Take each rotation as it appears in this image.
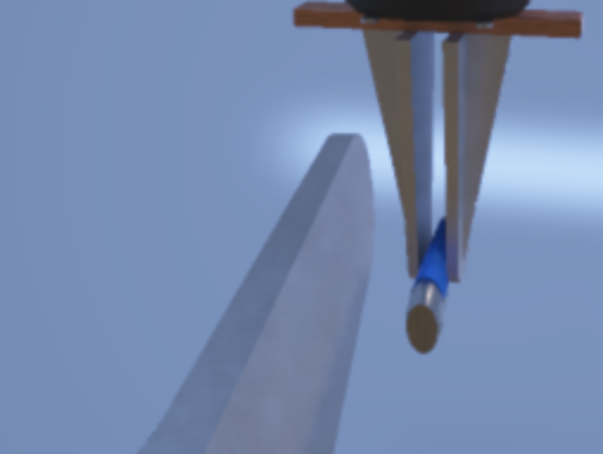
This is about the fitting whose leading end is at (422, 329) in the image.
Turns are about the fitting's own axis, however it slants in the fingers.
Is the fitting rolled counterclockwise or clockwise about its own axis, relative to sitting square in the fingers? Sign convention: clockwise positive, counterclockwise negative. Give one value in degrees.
5
